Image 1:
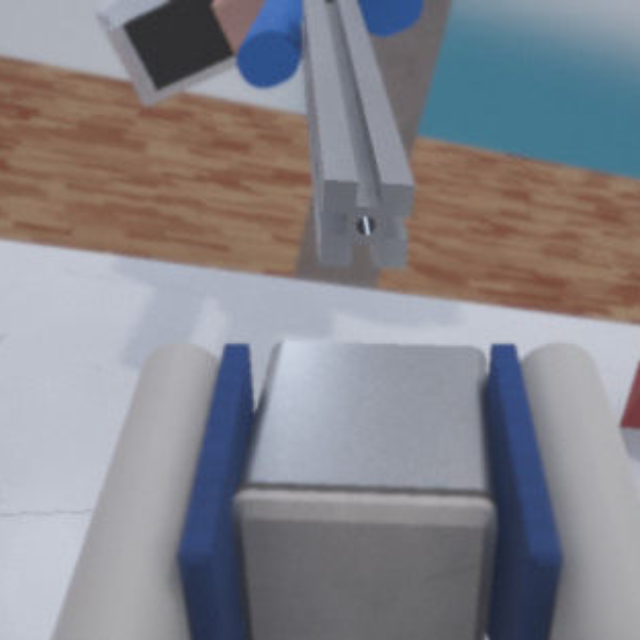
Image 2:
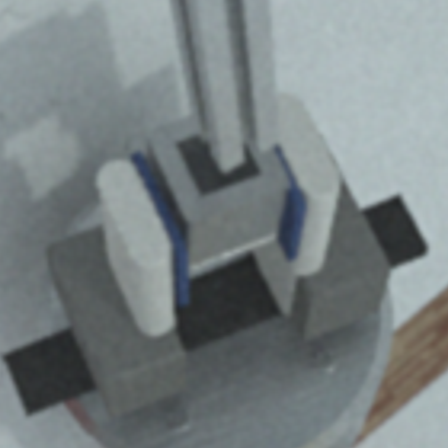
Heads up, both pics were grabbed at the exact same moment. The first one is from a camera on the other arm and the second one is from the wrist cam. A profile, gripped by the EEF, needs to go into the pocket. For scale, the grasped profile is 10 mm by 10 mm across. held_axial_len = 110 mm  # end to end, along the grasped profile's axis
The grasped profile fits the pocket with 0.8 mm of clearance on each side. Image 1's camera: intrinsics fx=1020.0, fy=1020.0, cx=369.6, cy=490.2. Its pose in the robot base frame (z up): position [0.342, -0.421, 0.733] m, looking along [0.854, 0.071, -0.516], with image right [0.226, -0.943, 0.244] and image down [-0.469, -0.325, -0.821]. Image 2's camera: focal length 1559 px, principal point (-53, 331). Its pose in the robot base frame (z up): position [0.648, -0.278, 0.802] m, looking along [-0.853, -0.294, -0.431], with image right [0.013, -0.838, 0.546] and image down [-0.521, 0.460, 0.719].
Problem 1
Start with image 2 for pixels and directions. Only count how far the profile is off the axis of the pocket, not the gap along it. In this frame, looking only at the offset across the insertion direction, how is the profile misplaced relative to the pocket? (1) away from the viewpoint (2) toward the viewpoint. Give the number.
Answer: 2
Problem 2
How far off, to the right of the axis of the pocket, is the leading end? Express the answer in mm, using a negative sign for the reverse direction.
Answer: 2.3
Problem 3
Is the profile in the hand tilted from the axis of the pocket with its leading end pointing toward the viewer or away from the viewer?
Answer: away
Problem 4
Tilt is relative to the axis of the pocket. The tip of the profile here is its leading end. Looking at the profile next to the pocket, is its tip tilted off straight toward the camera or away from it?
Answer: Its tip is tilted off away from the camera.
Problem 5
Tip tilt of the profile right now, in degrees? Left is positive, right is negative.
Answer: -7°
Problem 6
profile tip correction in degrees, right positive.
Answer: -7
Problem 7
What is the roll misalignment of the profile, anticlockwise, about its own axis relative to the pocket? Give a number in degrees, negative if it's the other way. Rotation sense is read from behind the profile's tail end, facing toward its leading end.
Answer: 5
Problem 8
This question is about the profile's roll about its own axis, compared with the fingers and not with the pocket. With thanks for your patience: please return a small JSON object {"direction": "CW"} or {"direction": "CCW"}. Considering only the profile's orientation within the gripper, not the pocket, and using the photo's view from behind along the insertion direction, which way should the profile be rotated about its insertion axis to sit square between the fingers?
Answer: {"direction": "CW"}
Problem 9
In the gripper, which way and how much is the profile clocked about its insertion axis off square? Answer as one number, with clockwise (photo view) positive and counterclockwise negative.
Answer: -28°
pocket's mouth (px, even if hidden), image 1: (377, 433)
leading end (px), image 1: (366, 225)
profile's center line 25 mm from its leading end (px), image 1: (352, 153)
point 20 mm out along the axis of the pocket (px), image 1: (386, 330)
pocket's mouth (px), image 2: (218, 158)
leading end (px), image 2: (236, 132)
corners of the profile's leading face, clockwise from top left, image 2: (192, 123), (248, 93), (280, 142), (223, 172)
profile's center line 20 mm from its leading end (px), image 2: (228, 74)
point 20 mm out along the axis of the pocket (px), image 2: (226, 105)
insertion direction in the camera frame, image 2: [0.10, 0.33, 0.94]
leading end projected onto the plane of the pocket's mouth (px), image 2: (223, 205)
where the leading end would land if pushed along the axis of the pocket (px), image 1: (347, 353)
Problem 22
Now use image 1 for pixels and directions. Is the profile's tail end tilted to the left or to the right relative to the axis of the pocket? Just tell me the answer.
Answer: left
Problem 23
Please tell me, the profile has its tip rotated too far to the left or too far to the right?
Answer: Too far to the right.
